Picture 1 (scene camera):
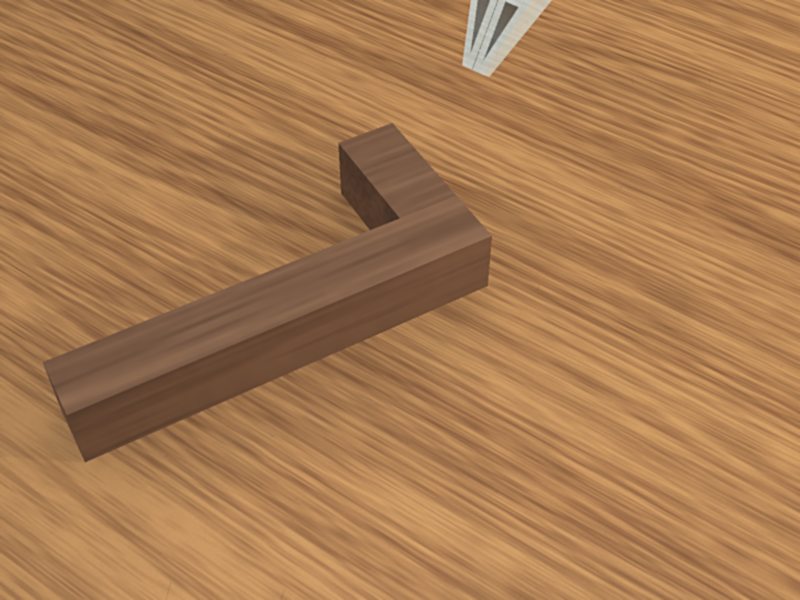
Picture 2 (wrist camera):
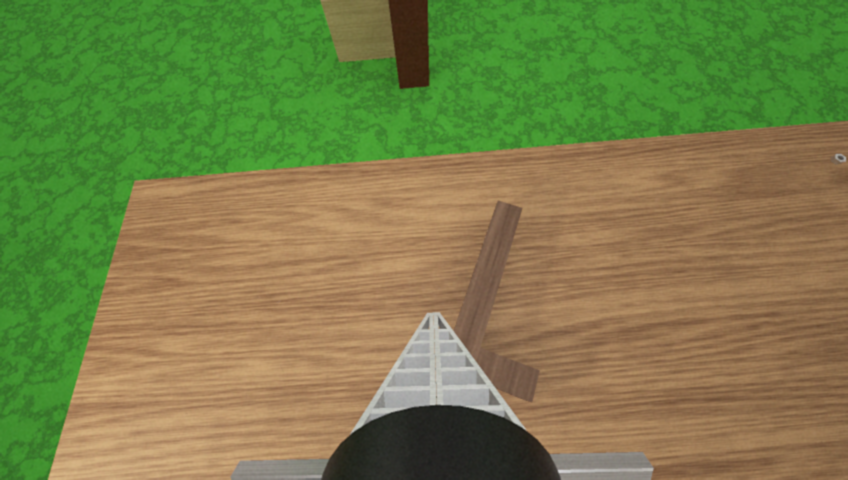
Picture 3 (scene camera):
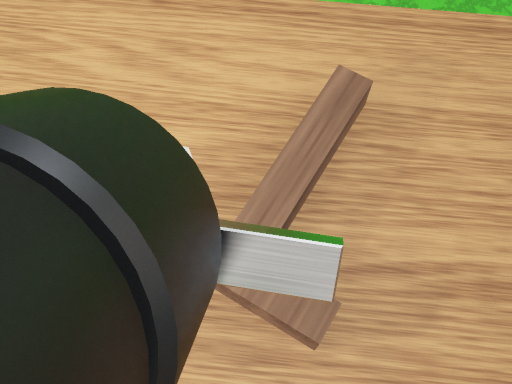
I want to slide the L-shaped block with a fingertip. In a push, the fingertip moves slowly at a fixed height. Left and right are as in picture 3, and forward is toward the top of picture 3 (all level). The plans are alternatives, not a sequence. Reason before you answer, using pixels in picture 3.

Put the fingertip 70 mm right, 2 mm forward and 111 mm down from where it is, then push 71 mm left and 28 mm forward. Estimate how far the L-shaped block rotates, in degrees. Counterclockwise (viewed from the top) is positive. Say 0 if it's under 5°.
Center of mass: (291, 205)
Path: (321, 235) to (204, 192)
Looking along the push, its line passes 9 mm left of the center of mass.
Pushing on the left turns it clockwise.
Answer: -31

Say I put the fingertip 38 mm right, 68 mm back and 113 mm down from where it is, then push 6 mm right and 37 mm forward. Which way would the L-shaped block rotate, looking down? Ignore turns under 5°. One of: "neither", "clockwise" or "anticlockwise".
Center of mass: (291, 205)
Path: (267, 356) to (277, 289)
Looking along the push, its line passes 1 mm left of the center of mass.
That leaves almost no lever to turn it.
Answer: neither
